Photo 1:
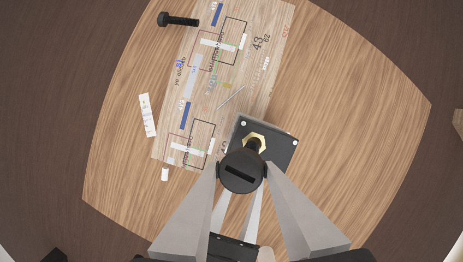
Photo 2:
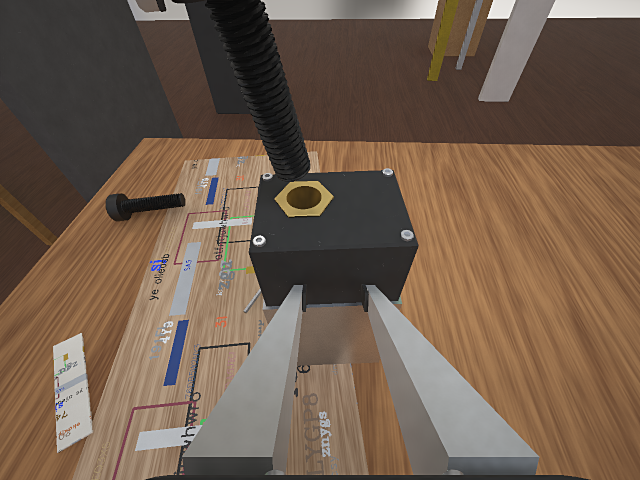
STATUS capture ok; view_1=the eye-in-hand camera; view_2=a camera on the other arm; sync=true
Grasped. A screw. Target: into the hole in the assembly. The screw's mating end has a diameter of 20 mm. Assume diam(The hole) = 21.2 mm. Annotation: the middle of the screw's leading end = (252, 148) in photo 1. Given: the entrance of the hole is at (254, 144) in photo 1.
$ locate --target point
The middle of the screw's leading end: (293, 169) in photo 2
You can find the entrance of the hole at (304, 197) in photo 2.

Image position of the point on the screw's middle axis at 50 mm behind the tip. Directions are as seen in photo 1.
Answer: (247, 159)
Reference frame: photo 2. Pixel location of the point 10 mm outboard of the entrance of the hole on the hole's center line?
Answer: (303, 183)
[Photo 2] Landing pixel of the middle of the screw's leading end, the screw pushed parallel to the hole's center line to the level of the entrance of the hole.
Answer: (296, 199)
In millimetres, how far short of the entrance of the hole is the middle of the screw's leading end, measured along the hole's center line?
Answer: 21.3 mm
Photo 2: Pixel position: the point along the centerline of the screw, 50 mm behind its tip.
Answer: (260, 74)
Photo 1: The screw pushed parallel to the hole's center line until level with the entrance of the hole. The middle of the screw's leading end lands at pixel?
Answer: (250, 144)
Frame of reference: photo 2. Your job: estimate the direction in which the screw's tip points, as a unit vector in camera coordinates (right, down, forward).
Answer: [0.20, 0.58, 0.79]
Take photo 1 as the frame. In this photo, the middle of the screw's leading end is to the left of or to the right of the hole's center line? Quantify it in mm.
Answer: Left, 4.8 mm
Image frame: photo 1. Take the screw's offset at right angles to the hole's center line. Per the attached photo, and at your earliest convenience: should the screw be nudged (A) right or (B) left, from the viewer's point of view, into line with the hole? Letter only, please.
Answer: A
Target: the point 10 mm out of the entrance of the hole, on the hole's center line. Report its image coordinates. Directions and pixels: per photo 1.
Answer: (254, 145)
